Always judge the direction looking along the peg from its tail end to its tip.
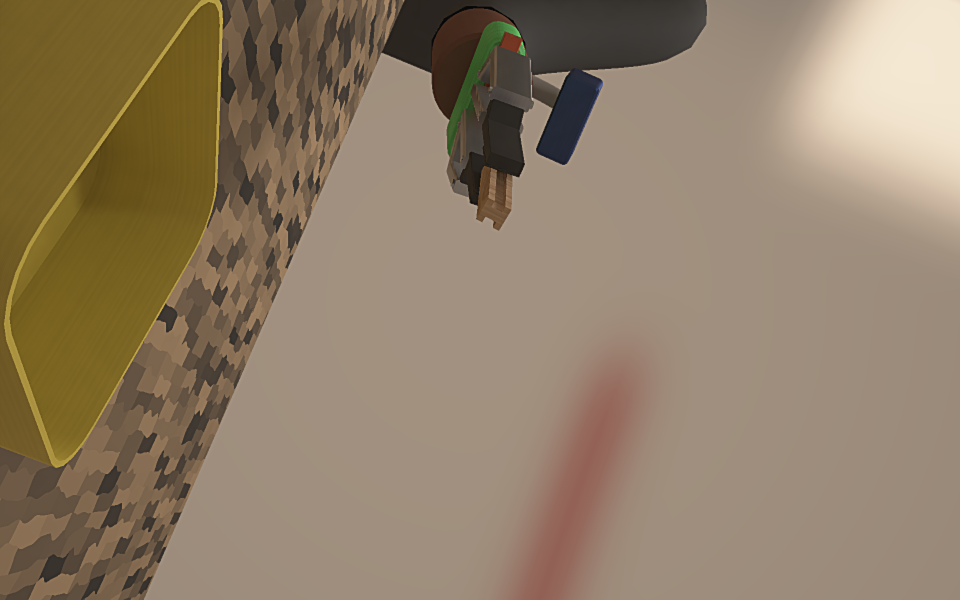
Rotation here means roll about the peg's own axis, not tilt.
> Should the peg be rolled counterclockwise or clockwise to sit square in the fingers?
clockwise
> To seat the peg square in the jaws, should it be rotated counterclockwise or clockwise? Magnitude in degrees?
clockwise, 7°
